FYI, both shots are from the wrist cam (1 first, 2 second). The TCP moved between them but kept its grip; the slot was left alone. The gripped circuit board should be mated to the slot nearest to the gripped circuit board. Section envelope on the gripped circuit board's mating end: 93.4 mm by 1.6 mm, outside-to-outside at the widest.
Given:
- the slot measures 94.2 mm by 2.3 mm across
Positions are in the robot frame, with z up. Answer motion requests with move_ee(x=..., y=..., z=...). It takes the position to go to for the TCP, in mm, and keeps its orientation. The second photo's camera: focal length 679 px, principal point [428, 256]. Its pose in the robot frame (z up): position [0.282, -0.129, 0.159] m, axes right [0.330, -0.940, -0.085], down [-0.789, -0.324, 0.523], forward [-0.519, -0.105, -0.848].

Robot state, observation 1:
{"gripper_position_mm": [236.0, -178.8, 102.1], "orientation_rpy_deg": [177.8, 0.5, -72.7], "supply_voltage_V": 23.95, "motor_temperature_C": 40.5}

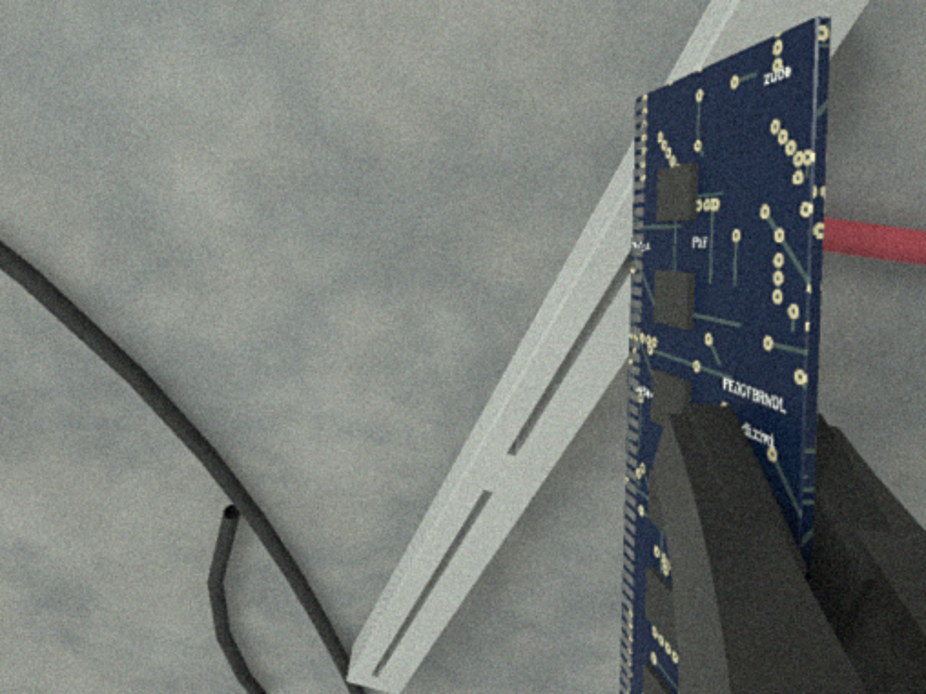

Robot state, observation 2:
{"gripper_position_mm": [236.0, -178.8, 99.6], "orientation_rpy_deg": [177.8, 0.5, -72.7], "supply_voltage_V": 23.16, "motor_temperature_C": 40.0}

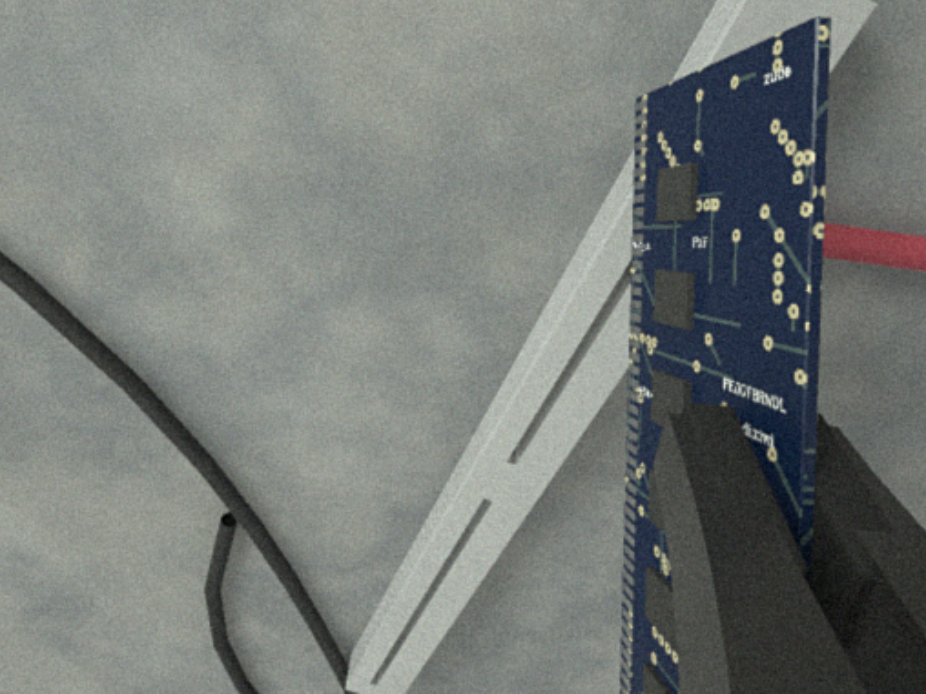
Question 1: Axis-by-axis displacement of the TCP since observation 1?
[0.0, 0.0, -2.5]
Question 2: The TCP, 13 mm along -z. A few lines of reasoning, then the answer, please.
Now at [236.0, -178.8, 99.6]
Move by [0.0, 0.0, -13.0]
x: 236.0 + 0.0 = 236.0
y: -178.8 + 0.0 = -178.8
z: 99.6 - 13.0 = 86.6
Final answer: move_ee(x=236.0, y=-178.8, z=86.6)
